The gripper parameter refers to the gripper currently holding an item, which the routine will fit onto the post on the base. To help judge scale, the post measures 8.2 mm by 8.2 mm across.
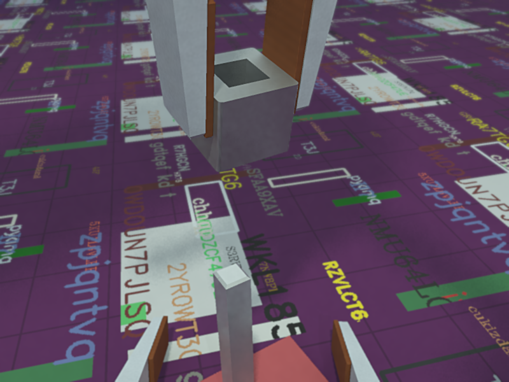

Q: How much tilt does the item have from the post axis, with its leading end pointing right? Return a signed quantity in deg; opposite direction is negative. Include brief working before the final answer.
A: Leading end at (234, 140)
10 mm back along its center line: (236, 104)
If it were straight, that would be at (232, 101)
The difference has a component of 3.5 px right
At about 4.24 px/mm, that's 3.5 / 4.24 = 0.8 mm
Its top leans asin(0.8 / 10) = 5° that way, so its leading end points left
Answer: -5
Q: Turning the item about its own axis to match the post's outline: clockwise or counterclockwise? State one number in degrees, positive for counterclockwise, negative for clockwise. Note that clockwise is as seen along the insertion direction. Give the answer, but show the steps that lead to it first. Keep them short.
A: Across its leading end, its midline runs from (198, 150) to (267, 130)
Matched to the post, that would run from (198, 150) to (267, 130)
So it's rolled about 0°
Answer: 0
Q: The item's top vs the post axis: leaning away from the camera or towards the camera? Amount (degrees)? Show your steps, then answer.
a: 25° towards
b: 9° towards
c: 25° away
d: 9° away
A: Leading end at (234, 140)
10 mm back along its center line: (236, 104)
If it were straight, that would be at (232, 101)
The difference has a component of 2.6 px towards the camera
At about 1.59 px/mm, that's 2.6 / 1.59 = 1.6 mm
Its top leans asin(1.6 / 10) = 9° that way, so its leading end points away from the camera
Answer: b
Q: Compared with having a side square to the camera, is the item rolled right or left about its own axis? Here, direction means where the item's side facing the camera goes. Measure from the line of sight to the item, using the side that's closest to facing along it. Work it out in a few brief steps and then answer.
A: Across its leading end, its midline runs from (198, 150) to (267, 130)
Square to the camera, that would run from (194, 137) to (274, 142)
So it's rolled about 31° right
Answer: Right
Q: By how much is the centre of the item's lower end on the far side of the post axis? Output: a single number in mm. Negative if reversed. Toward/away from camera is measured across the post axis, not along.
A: 3.2
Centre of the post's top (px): (231, 273)
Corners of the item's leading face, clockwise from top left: (181, 128), (248, 111), (289, 151), (217, 173)
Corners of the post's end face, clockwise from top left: (216, 271), (235, 263), (246, 276), (227, 284)
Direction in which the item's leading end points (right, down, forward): [-0.07, 0.75, 0.66]
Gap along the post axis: 41.4 mm
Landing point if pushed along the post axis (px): (240, 265)
